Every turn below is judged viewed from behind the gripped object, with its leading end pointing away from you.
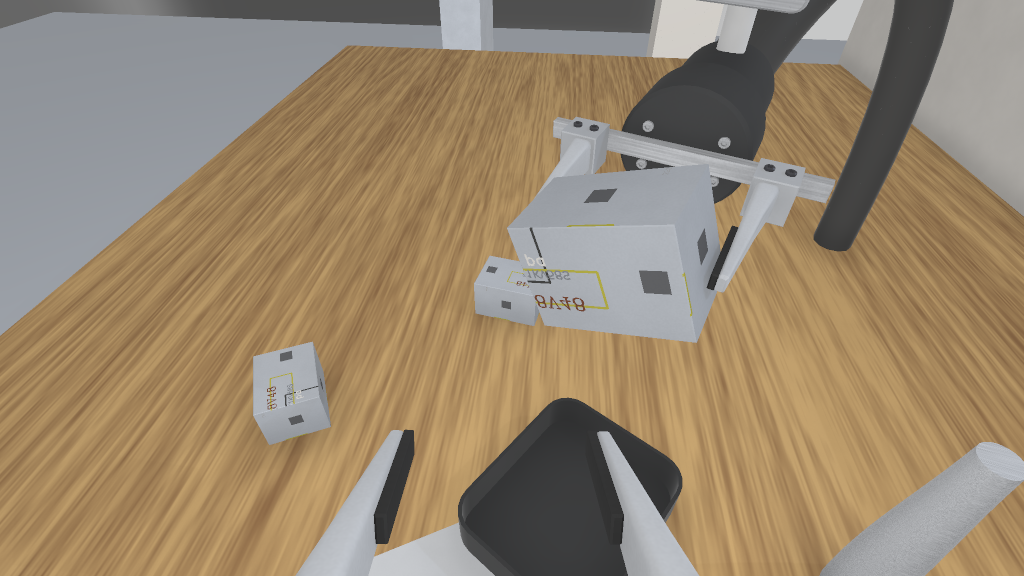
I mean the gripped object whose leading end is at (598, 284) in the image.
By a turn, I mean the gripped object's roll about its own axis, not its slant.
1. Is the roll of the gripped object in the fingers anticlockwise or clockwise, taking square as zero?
clockwise

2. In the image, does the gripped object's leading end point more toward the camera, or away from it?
toward
